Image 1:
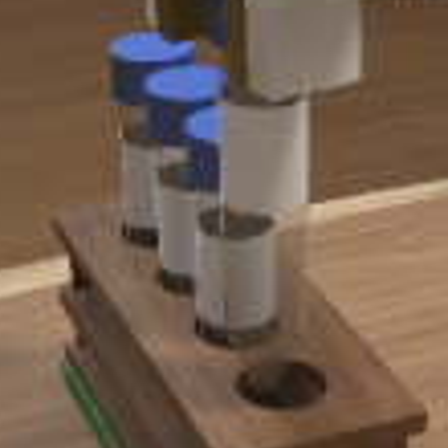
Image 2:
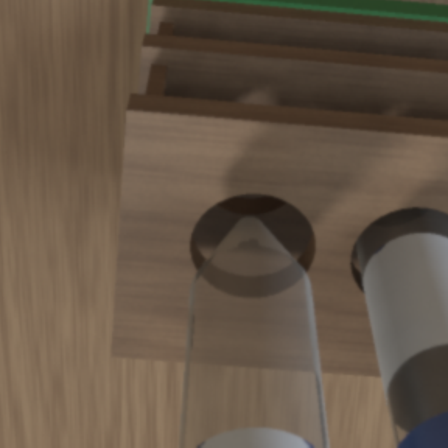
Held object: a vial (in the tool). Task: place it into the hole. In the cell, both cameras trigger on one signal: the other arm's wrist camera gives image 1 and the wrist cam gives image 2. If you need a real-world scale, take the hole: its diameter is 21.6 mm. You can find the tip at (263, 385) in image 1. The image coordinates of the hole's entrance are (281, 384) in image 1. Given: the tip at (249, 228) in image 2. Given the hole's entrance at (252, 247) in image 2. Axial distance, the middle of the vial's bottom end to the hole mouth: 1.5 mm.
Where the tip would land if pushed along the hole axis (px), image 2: (249, 222)
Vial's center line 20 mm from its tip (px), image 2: (251, 312)
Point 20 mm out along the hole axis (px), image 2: (255, 331)
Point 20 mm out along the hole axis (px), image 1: (282, 310)

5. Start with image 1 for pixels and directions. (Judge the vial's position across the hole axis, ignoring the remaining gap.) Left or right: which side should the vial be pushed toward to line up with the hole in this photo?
right

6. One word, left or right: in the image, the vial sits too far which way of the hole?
left

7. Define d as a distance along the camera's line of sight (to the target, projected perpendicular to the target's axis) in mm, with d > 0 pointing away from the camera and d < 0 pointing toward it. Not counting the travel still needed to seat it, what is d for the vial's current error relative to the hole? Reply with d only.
-3.0

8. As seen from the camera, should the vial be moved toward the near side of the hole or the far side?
far
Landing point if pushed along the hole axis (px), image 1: (263, 391)
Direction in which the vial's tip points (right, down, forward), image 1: [0.04, 0.74, 0.67]
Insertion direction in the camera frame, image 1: [0.04, 0.74, 0.67]

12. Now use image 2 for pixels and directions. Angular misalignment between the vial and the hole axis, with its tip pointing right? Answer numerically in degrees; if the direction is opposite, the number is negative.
0
